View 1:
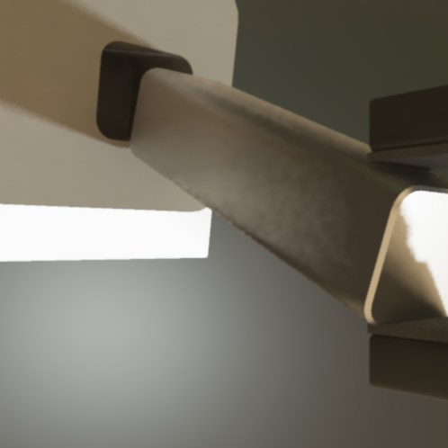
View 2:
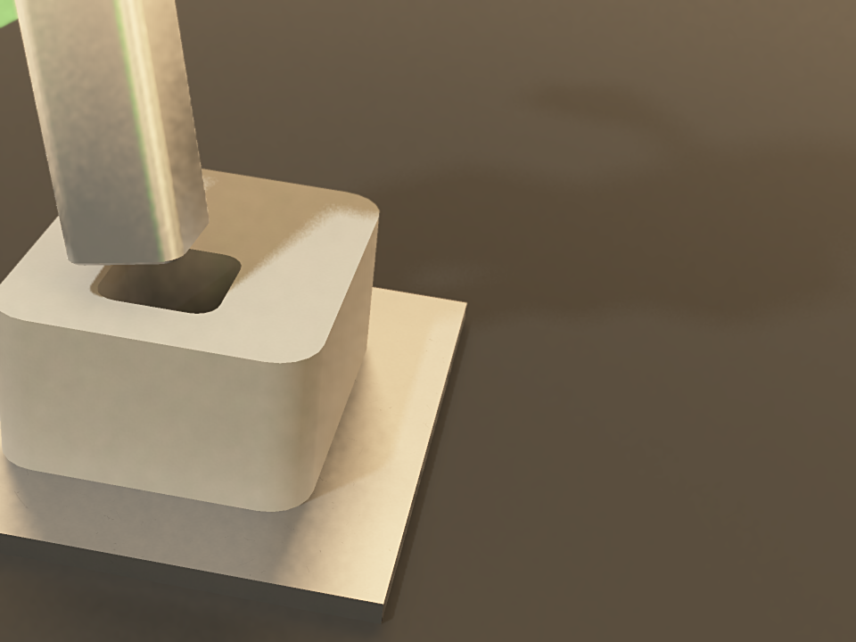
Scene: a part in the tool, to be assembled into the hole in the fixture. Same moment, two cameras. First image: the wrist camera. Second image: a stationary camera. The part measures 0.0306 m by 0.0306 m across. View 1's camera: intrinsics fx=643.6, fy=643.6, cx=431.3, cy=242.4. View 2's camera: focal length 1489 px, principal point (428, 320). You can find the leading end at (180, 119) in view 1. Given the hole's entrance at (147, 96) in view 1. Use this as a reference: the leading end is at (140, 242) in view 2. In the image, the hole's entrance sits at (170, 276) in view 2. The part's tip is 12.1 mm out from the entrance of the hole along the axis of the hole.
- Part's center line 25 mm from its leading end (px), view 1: (215, 138)
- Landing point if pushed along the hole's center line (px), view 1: (161, 117)

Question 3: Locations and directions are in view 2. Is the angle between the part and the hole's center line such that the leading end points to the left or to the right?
Right

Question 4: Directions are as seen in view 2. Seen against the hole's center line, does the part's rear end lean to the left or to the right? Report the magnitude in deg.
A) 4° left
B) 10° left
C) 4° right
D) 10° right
B
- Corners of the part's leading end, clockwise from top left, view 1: (144, 67), (228, 85), (211, 165), (129, 155)
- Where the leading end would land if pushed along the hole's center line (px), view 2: (140, 283)
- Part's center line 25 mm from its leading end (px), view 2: (123, 148)

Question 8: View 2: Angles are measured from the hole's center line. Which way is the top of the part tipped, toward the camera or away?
away

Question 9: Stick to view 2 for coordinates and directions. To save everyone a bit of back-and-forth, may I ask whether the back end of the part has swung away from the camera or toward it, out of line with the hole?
Away
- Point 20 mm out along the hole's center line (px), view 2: (171, 208)
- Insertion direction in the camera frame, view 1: [-0.77, -0.17, 0.61]

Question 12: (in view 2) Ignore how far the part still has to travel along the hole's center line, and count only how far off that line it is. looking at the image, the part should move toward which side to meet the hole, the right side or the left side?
the right side

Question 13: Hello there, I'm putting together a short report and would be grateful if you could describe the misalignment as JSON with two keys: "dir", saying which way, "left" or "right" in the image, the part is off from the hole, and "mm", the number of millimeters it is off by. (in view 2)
{"dir": "left", "mm": 8}

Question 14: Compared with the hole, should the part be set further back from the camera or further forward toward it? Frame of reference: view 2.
Further back

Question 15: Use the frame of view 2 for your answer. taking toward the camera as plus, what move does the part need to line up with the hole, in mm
-4 mm
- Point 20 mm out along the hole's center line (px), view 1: (178, 98)

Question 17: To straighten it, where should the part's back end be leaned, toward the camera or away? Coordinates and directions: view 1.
It should be leaned away from the camera.

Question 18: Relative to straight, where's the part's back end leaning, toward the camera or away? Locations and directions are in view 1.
It's leaning toward the camera.

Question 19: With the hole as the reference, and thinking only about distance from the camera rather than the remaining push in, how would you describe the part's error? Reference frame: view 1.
Further from the camera than the target

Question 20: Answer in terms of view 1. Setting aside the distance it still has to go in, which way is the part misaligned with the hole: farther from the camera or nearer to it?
Farther
